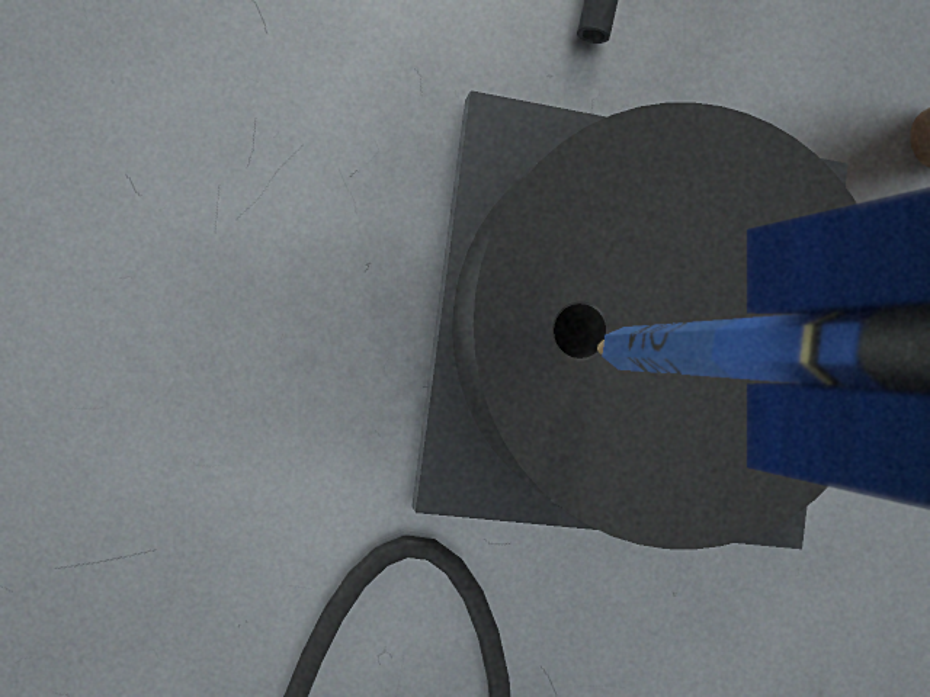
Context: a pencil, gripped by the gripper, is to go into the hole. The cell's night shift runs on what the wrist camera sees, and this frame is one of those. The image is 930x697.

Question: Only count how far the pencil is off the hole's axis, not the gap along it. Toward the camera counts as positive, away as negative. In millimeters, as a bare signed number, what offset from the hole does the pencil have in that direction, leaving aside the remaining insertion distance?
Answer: -2.4
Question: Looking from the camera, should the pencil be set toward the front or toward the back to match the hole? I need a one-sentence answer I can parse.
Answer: It should be set toward the front.
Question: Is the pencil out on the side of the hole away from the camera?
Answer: Yes
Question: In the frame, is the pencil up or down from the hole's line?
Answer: It's down from the line in the frame.
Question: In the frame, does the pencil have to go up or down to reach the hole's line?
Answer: It has to go up in the frame.
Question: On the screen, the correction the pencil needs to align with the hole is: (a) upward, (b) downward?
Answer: (a) upward
